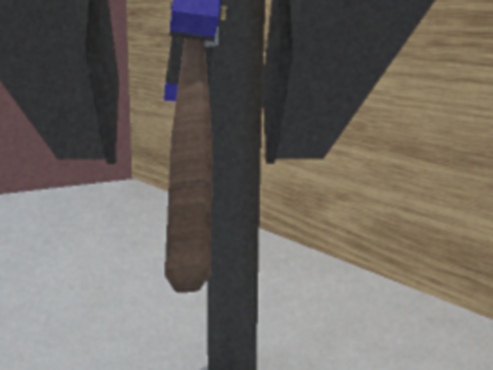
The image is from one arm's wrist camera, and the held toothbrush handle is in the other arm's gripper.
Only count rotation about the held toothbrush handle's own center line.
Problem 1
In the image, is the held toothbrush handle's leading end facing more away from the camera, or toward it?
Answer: toward
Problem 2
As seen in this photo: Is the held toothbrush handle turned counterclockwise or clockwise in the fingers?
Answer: counterclockwise
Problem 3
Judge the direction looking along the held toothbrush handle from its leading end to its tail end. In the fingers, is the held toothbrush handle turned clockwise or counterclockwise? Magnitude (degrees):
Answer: counterclockwise, 17°
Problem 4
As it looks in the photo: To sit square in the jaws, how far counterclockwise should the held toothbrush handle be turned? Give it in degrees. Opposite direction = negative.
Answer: -17
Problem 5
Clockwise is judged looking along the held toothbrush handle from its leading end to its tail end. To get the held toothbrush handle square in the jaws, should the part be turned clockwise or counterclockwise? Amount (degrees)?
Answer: clockwise, 17°
